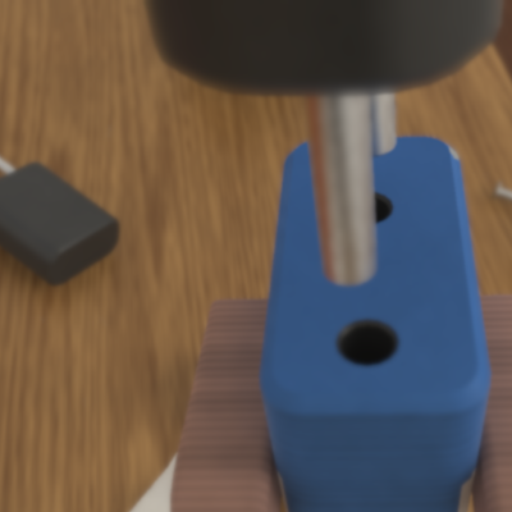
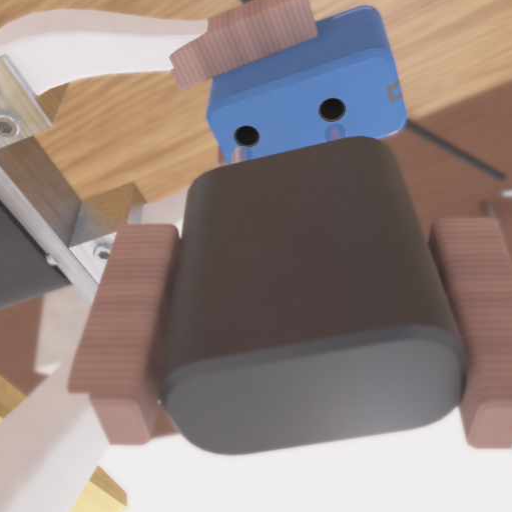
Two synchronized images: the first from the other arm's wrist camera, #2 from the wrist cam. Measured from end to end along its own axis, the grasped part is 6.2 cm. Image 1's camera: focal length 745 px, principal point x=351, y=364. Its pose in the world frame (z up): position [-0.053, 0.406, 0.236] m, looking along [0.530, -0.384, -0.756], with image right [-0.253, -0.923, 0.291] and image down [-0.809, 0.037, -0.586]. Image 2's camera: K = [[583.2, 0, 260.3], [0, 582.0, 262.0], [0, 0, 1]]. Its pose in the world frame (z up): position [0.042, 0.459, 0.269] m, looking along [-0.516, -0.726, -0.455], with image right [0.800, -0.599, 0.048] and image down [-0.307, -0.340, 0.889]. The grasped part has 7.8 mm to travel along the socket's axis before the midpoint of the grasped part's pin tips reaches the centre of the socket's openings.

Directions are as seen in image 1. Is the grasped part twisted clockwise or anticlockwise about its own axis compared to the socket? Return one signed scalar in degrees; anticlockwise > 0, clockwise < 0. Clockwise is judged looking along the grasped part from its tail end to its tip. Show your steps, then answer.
Across its tip, its midline runs from x=339, y=203 to x=386, y=204
Matched to the socket, that would run from x=339, y=205 to x=386, y=202
So it's rolled about 6° clockwise
Final answer: -6
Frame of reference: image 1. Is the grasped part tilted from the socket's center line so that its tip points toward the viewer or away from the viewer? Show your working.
If it were straight, the grasped part would be seen about 52° from end-on
It's seen about 56° from end-on
Its tail end leans 56 - 52 = 4° away from the viewer, so its tip points toward the viewer
Final answer: toward
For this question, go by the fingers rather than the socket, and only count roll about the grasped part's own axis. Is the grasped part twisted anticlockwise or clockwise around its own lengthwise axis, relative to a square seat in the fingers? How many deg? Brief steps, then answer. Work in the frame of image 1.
Across its tip, its midline runs from x=339, y=203 to x=386, y=204
Square in the fingers, that would run from x=340, y=201 to x=385, y=207
So it's rolled about 11° anticlockwise
Final answer: 11° anticlockwise
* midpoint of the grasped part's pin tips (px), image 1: x=363, y=204
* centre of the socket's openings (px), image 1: x=366, y=269
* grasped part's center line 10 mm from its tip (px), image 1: x=356, y=97
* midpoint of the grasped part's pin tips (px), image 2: x=288, y=143
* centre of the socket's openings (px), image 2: x=288, y=123
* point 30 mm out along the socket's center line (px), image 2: x=289, y=214
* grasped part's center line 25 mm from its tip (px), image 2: x=295, y=218
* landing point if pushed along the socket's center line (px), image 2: x=288, y=122
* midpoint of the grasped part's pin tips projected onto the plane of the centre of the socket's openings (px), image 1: x=364, y=269
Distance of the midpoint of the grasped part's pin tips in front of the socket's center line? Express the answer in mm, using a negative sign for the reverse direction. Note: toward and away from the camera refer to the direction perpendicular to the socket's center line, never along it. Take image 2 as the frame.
0.2
